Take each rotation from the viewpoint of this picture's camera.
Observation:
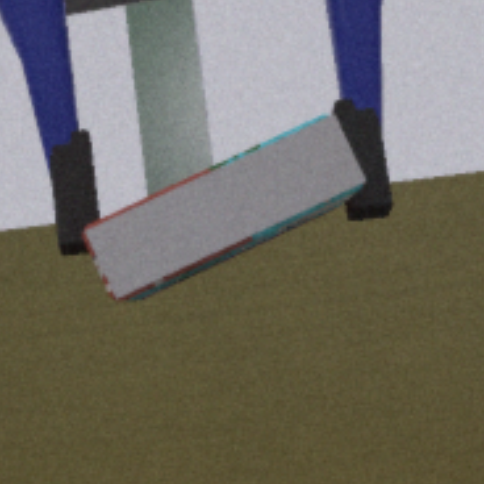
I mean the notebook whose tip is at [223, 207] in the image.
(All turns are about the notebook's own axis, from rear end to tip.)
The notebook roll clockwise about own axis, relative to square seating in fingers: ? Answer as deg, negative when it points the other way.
-18
